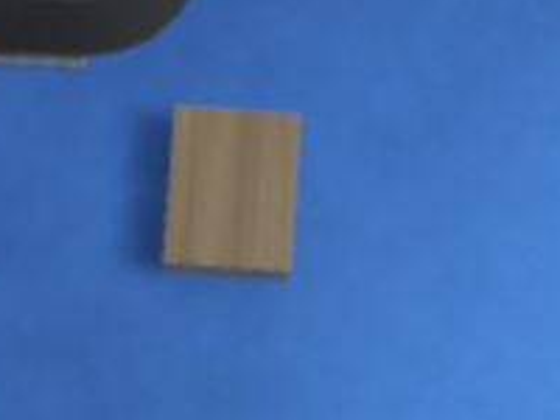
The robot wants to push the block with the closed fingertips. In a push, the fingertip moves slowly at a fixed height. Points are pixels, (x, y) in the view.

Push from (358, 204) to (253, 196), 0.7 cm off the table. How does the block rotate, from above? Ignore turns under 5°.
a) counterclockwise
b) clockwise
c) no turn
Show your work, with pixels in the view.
In the view, it goes mostly left.
The center of mass is at (231, 194).
The push's line passes through the center of mass.
Pushing left, through the center of mass, slides it with almost no turn.
Answer: c
